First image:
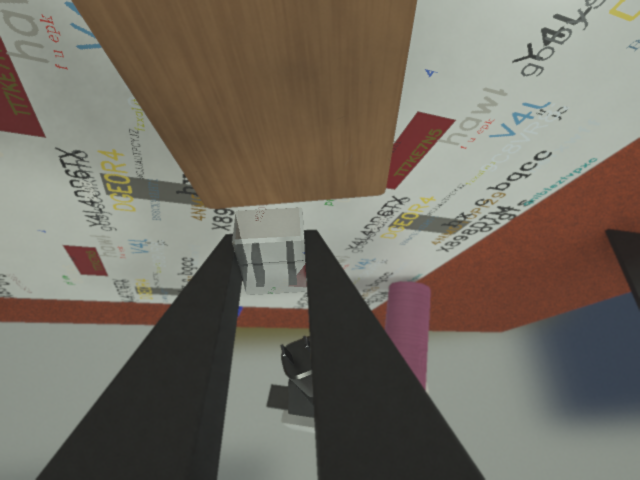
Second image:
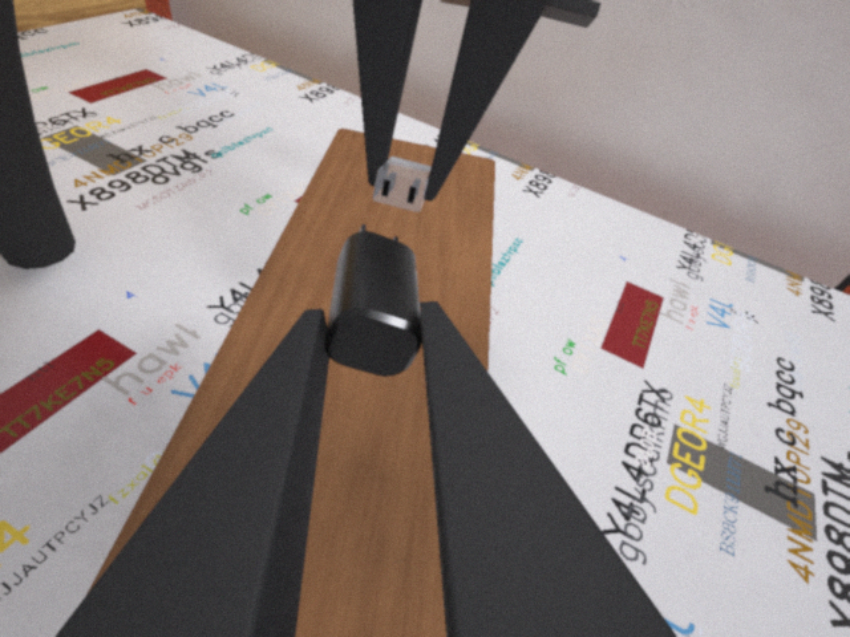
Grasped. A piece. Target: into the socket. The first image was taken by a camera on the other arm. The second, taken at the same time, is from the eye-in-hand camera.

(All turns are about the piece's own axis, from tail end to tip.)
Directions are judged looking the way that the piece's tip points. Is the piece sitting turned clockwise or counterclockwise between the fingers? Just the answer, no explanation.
clockwise
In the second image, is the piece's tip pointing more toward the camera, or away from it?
away
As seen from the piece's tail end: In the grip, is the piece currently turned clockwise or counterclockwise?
clockwise
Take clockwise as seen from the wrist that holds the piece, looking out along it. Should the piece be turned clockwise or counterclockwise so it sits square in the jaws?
counterclockwise
